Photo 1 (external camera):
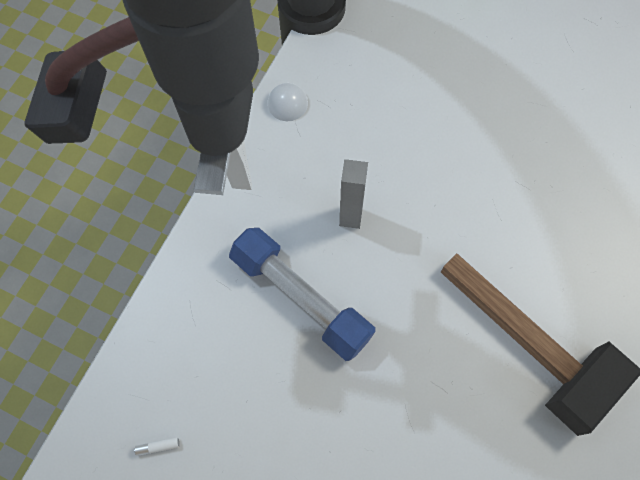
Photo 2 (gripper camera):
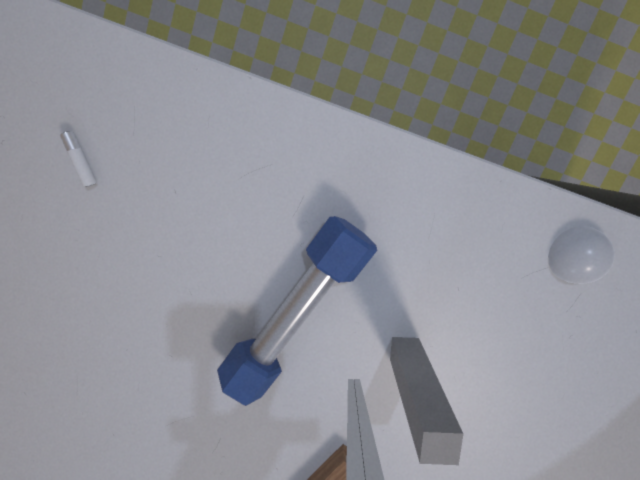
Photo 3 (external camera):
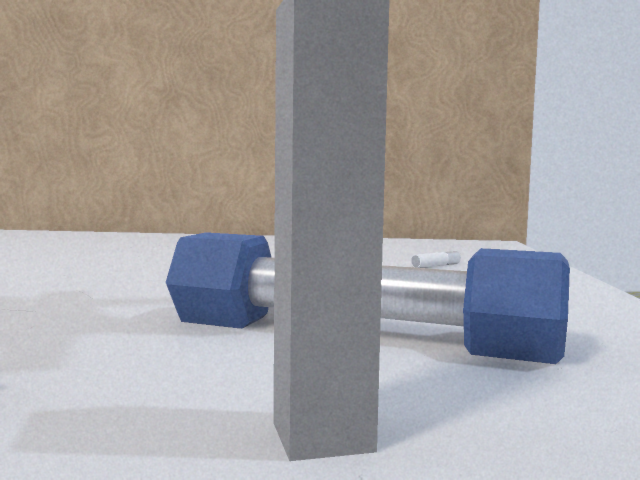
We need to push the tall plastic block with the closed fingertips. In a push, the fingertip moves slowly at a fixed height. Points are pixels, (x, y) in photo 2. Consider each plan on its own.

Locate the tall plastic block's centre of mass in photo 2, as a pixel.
[419, 389]

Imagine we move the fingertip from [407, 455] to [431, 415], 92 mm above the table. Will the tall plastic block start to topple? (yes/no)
yes

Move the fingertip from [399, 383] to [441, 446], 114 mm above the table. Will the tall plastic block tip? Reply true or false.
true
